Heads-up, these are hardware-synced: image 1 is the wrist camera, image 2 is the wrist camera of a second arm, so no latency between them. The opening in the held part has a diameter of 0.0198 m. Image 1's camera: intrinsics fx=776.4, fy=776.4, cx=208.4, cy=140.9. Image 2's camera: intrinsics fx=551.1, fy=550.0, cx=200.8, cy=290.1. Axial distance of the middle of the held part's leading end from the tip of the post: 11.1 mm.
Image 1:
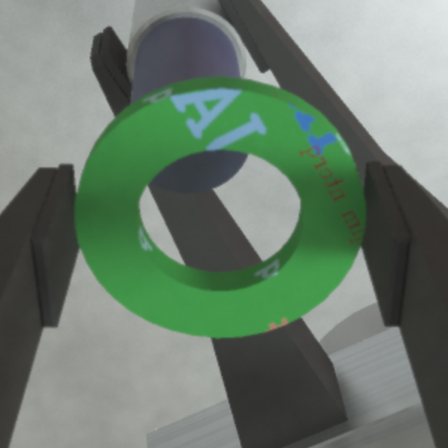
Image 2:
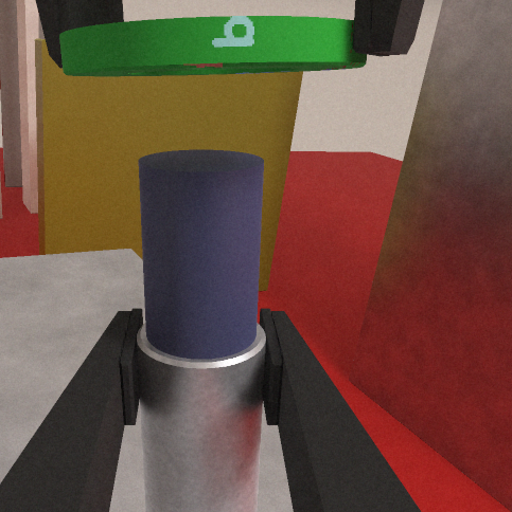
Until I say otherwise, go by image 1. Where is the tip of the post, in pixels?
(189, 140)
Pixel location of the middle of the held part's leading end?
(219, 206)
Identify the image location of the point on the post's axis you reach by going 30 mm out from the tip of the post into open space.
(193, 281)
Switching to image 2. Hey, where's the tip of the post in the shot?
(201, 159)
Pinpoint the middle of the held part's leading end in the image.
(213, 71)
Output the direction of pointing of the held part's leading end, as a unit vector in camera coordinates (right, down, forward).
[0.03, 0.94, 0.35]
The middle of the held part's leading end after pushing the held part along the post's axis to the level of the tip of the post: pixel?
(212, 166)
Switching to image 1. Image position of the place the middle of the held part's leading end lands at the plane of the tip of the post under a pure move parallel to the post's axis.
(215, 162)
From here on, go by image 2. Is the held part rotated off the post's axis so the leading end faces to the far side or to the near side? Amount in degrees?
near side, 3.0 degrees
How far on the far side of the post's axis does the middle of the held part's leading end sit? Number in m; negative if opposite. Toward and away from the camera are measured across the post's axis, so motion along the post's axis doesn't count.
-0.005
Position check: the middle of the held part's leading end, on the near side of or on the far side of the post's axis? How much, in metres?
near side, 0.005 m
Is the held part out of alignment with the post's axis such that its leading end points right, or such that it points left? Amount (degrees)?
right, 1.5 degrees
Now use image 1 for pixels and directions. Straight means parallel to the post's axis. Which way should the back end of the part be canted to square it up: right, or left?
It should be canted right.
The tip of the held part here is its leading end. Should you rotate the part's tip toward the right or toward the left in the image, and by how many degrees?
Toward the left, 2.6°
